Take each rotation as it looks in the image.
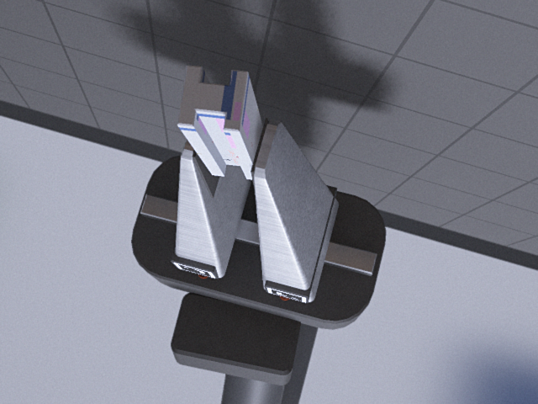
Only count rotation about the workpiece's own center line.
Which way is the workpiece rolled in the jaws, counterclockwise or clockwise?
Counterclockwise

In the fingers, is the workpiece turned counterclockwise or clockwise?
Counterclockwise
